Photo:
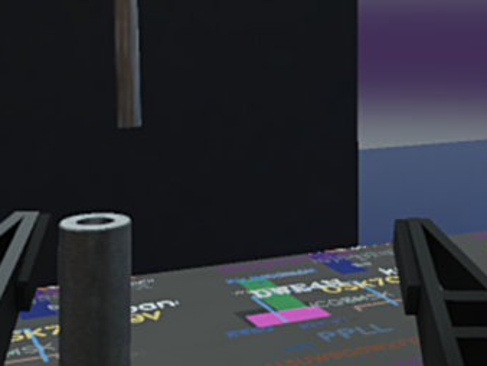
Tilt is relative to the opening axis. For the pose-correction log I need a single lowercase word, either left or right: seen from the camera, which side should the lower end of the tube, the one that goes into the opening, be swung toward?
left

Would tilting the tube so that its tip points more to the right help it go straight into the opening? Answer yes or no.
no

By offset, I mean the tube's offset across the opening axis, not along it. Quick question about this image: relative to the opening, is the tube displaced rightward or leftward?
It's displaced rightward.
